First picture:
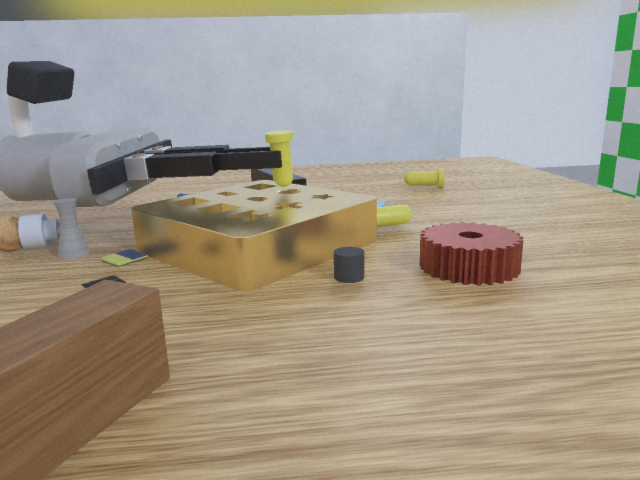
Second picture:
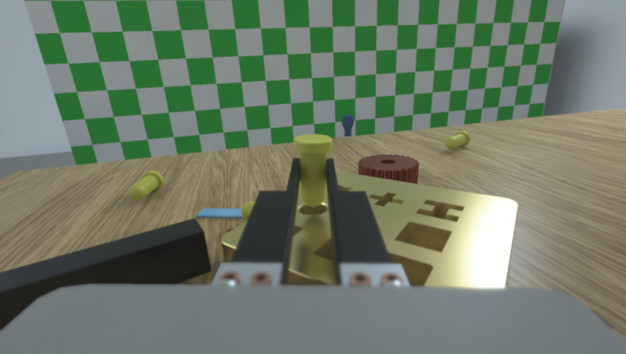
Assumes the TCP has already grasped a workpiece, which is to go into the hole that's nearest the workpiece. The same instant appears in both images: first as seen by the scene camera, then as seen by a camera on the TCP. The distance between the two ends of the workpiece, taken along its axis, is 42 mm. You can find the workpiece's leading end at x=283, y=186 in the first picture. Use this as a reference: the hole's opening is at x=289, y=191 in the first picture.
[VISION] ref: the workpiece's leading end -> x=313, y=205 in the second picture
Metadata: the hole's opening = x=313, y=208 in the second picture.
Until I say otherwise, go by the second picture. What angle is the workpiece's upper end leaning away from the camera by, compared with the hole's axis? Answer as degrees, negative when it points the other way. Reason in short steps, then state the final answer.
Bottom at x=313, y=205
30 mm back along its center line: x=313, y=159
If it were straight, that would be at x=310, y=158
The difference has a component of 0.5 px towards the camera
At about 0.47 px/mm, that's 0.5 / 0.47 = 1.1 mm
Its upper end leans asin(1.1 / 30) = 2° that way, so its bottom points away from the camera
Answer: -2

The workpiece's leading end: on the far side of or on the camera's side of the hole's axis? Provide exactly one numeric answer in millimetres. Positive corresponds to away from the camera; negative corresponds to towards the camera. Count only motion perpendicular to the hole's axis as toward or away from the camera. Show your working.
The second picture: bottom at x=313, y=205, hole at x=313, y=208
The first picture: bottom at x=283, y=186, hole at x=289, y=191
Let g be the gap along the axis, d the offset away from the second picture's camera, and s the offset to the right in the second picture
s ≈ 0.0 mm
In the second picture it looks 1.8 mm out along the axis: 0.91 g + 0.42 d = 1.8
In the first picture it looks -4.1 mm across the axis (right is positive): 0.98 d - 0.18 s = -4.1
Solving: g = 3.9 mm, d = -4.2 mm
Answer: -4.2

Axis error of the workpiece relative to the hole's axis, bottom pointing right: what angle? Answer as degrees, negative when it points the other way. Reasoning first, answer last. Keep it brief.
Bottom at x=313, y=205
30 mm back along its center line: x=313, y=159
If it were straight, that would be at x=310, y=158
The difference has a component of 2.6 px right
At about 1.71 px/mm, that's 2.6 / 1.71 = 1.5 mm
Its upper end leans asin(1.5 / 30) = 3° that way, so its bottom points left
Answer: -3
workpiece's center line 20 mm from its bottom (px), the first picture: x=281, y=161
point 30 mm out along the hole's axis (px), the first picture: x=287, y=153
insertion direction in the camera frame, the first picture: [0.03, 0.96, 0.29]
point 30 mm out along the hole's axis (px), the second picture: x=310, y=162
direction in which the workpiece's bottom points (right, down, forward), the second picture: [0.00, 0.93, 0.36]
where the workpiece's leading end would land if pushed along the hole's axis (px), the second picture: x=313, y=210
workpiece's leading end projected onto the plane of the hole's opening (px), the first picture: x=284, y=191
